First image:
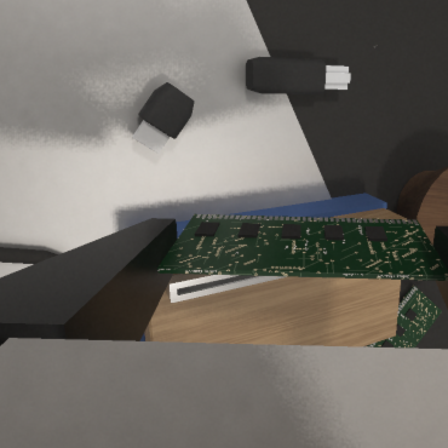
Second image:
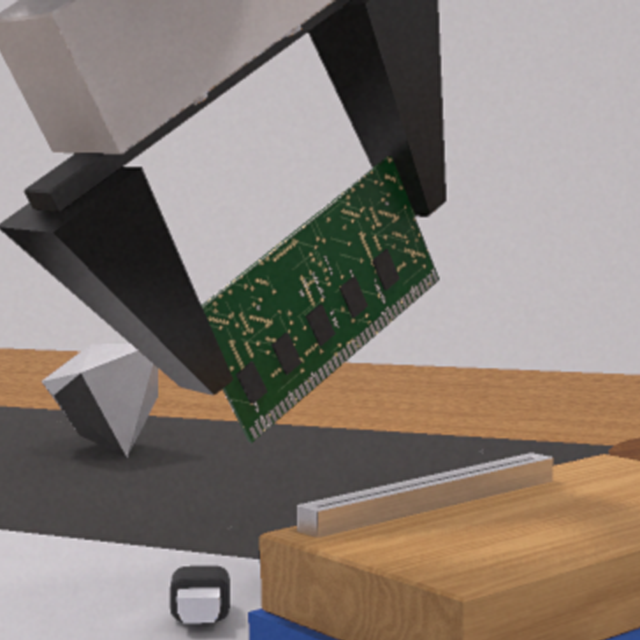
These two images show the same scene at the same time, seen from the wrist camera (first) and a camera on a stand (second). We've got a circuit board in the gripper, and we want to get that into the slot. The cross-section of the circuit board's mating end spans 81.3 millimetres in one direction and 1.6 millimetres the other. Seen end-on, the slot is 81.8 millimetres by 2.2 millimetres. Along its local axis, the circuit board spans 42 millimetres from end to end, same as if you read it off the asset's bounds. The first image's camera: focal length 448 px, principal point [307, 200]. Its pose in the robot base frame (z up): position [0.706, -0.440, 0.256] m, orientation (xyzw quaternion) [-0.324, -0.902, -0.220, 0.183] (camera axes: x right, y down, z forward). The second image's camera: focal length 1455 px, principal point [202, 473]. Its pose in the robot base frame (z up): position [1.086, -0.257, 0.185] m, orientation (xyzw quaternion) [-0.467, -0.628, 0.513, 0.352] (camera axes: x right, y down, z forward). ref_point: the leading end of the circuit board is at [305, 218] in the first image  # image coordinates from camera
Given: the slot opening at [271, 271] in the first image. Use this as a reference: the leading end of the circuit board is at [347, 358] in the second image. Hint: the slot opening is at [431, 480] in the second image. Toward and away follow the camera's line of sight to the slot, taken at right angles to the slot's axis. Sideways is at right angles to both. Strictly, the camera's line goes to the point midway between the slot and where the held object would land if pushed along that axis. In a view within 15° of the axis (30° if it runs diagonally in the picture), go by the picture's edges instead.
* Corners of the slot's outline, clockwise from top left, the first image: [181, 289], [346, 253], [346, 257], [181, 293]
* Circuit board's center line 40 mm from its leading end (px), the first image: [304, 271]
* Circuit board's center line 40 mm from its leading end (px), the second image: [295, 240]
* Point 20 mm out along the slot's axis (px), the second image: [431, 408]
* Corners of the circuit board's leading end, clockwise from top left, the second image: [253, 438], [432, 283], [436, 283], [256, 439]
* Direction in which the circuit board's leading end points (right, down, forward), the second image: [0.41, 0.77, 0.48]
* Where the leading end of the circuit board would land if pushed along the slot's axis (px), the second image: [349, 459]
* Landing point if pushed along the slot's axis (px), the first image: [272, 196]
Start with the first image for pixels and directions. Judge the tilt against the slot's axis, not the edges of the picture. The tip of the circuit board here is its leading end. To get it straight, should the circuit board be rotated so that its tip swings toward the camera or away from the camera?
Toward the camera
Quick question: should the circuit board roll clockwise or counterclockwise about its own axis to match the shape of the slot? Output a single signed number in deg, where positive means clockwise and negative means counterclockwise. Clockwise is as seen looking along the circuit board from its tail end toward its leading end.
0.0
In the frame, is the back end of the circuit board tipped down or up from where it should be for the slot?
down
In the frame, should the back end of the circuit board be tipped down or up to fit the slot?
up
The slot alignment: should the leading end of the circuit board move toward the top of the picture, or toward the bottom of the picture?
Down
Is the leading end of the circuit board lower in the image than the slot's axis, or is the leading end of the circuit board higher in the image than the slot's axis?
Higher
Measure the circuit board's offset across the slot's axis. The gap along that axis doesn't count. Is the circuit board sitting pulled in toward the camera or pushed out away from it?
Pulled in toward the camera, 24 mm.
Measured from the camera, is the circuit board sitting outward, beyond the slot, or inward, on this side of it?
Inward
